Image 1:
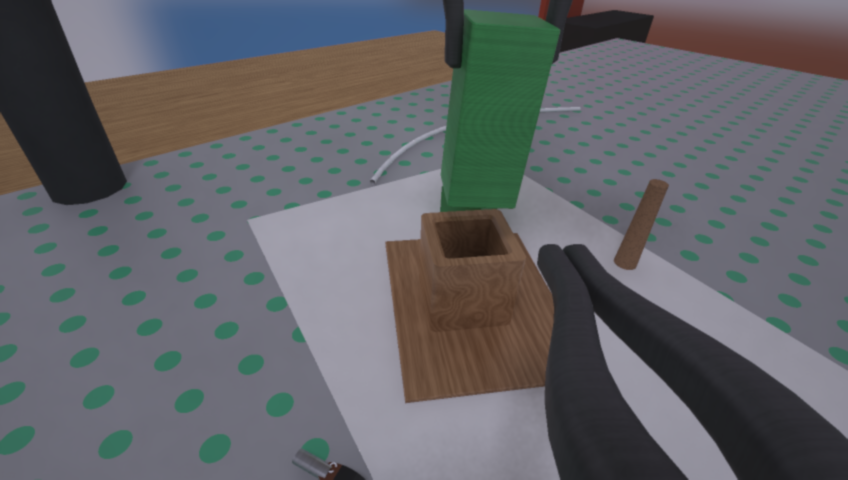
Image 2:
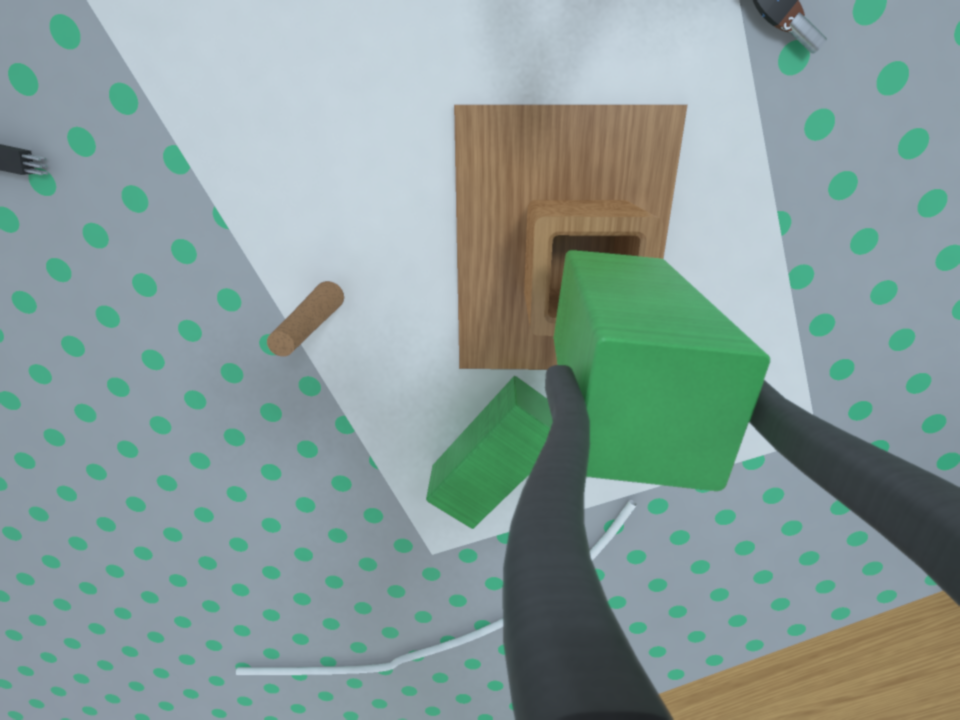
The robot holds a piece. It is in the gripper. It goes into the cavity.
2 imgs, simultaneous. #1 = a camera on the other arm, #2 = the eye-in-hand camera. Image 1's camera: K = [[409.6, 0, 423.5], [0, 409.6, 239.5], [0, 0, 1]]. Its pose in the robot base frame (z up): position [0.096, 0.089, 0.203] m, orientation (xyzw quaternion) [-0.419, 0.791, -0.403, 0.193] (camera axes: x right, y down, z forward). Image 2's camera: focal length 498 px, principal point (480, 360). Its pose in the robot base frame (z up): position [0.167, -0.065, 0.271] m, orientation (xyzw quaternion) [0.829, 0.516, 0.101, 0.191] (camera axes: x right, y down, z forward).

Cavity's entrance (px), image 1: (470, 235)
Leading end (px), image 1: (476, 190)
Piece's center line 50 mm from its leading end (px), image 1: (492, 101)
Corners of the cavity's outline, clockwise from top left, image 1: (434, 219), (491, 216), (509, 252), (445, 256)
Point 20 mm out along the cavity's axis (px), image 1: (473, 206)
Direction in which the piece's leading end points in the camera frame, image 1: [-0.08, 0.80, 0.59]
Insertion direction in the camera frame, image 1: [-0.03, 0.80, 0.60]
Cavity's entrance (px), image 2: (593, 279)
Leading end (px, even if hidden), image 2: (607, 301)
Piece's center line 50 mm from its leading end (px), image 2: (633, 355)
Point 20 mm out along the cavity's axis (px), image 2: (602, 293)
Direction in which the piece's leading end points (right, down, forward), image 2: [0.08, -0.42, 0.91]
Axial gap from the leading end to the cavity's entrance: 30.5 mm
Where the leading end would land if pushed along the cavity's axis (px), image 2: (593, 279)
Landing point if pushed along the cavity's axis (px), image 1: (470, 234)
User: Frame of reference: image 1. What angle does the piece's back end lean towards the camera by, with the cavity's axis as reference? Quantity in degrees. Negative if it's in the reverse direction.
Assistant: -1
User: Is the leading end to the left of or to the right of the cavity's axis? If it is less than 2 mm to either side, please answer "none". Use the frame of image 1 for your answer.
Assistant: none
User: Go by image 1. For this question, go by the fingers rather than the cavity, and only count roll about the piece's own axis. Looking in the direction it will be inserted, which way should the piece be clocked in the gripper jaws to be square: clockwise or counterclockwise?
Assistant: Counterclockwise
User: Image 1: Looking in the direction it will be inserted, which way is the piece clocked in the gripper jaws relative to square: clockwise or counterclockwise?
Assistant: Clockwise
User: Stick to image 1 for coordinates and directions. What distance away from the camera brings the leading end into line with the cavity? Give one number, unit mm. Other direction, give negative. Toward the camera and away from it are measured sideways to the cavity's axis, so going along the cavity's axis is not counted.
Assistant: -0.1
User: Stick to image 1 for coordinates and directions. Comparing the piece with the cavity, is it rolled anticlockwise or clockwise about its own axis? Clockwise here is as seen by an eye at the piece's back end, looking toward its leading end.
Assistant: Clockwise
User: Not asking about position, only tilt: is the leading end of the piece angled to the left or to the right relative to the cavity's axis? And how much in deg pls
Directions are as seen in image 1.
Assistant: Left, 3°
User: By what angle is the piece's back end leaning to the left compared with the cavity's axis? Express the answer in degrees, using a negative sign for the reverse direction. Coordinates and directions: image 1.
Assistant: -3
